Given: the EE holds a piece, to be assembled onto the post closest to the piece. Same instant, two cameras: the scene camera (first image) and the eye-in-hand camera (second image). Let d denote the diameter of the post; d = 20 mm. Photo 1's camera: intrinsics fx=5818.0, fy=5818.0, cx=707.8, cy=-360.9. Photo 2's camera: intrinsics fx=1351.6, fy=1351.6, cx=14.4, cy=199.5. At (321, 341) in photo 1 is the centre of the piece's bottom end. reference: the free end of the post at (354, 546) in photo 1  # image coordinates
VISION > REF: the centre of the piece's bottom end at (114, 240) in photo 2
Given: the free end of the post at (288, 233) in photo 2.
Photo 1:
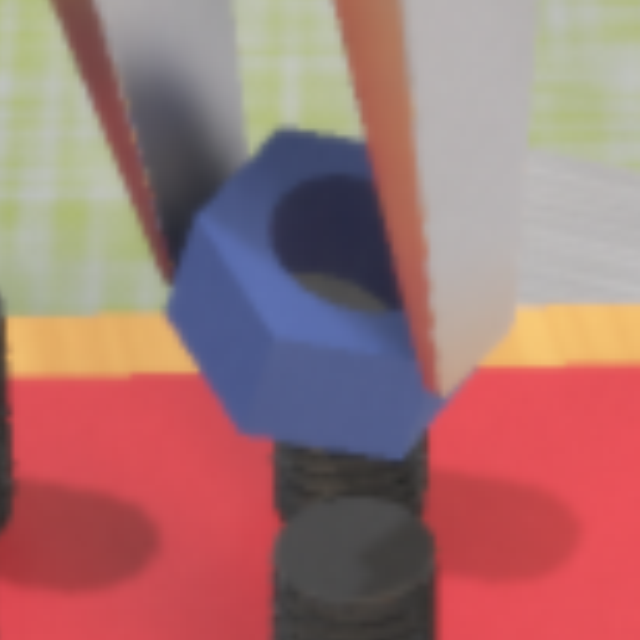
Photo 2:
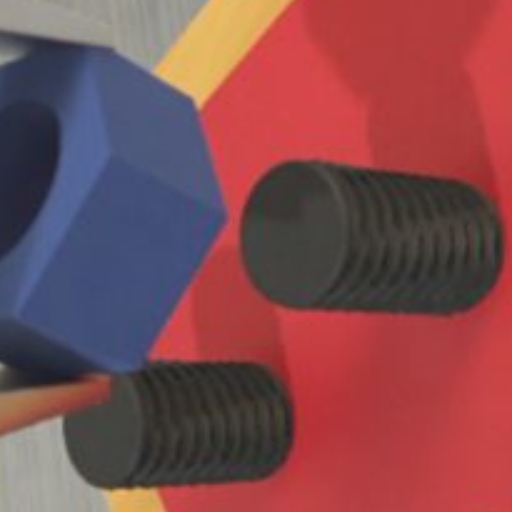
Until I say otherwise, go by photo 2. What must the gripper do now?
Swing the piece's tail end 18° toward the bottom of the picture, pivoting on its leading end. Move the piece 0.27 cm toward the top of the picture and 0.23 cm away from the viewer. Then guide it straight on.
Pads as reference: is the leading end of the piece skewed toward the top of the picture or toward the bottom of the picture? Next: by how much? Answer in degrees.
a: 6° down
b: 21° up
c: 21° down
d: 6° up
c
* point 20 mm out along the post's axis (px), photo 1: (353, 410)
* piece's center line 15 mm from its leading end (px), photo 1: (353, 254)
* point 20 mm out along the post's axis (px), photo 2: (169, 222)
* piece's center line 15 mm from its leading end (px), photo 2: (13, 190)
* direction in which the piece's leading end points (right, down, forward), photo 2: [0.77, 0.38, 0.51]
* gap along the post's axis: 3.00 cm
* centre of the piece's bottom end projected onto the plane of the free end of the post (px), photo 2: (299, 255)
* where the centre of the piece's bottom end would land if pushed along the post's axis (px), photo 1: (323, 546)
